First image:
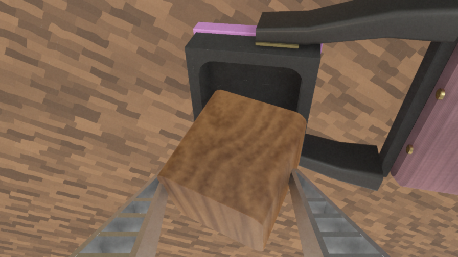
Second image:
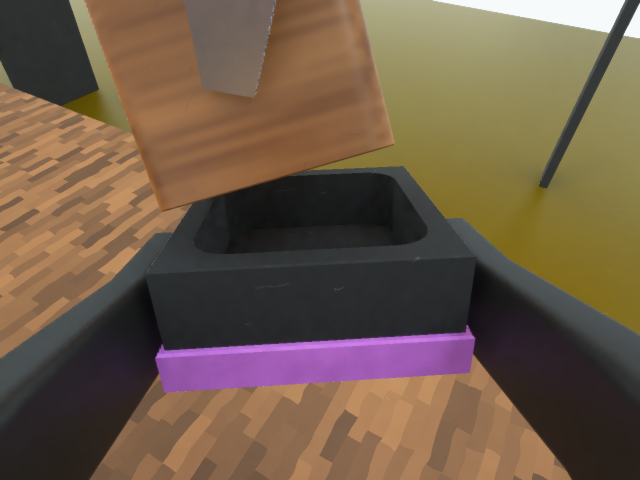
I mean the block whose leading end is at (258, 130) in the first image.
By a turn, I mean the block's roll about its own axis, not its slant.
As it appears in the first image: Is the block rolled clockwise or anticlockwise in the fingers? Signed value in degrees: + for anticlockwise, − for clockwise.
6
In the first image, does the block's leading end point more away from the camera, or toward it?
Away
